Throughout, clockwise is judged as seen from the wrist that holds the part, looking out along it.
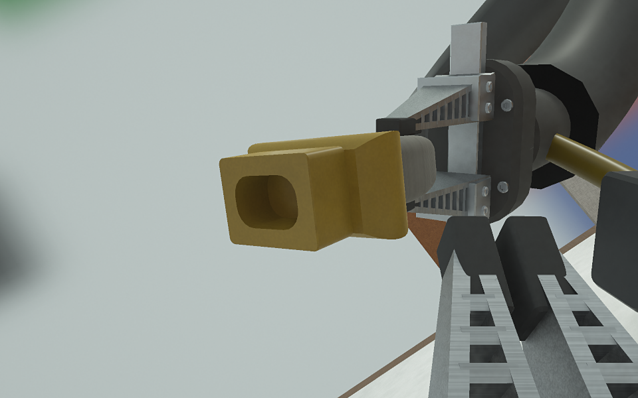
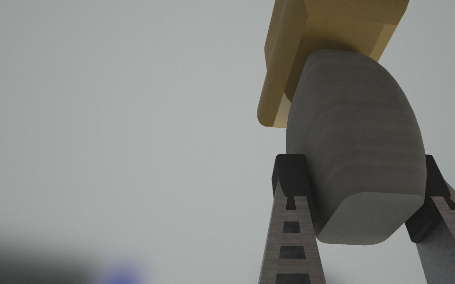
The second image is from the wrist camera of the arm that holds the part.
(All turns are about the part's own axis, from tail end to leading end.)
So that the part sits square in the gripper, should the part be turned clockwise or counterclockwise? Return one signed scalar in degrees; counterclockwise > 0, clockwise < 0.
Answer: 6
